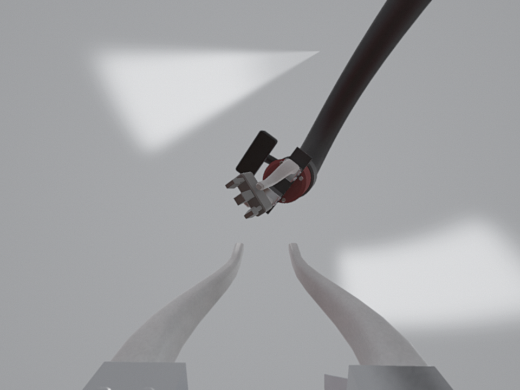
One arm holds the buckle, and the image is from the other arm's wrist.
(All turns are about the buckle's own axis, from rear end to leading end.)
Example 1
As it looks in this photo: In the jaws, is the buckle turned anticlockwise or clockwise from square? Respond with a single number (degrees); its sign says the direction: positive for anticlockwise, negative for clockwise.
-19.0
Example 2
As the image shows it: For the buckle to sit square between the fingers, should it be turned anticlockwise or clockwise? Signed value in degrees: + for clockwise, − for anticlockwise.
-19.0
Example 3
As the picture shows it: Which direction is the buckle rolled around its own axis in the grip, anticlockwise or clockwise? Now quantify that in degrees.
19.0° clockwise
